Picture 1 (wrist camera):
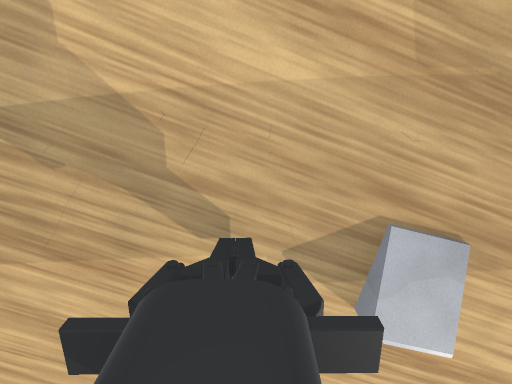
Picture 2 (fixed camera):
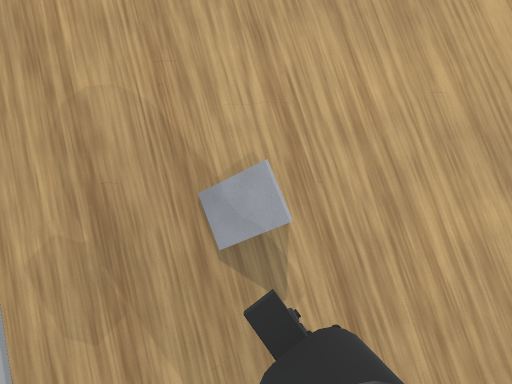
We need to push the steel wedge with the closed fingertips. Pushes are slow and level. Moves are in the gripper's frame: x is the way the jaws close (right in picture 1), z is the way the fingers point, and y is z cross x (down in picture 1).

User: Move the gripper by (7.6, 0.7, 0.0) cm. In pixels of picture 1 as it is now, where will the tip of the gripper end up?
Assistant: (396, 261)

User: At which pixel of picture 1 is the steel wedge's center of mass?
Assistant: (411, 296)

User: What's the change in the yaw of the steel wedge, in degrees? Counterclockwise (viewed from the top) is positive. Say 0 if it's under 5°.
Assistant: -22
